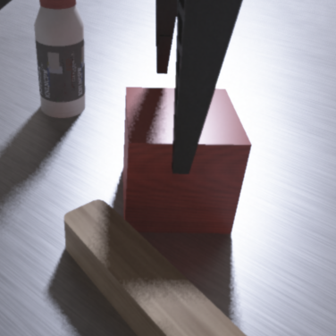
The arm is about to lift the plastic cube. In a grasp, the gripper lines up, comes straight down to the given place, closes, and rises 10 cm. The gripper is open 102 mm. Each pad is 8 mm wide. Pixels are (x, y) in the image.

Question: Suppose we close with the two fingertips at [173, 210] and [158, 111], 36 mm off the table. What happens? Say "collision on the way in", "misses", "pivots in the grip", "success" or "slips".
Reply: success
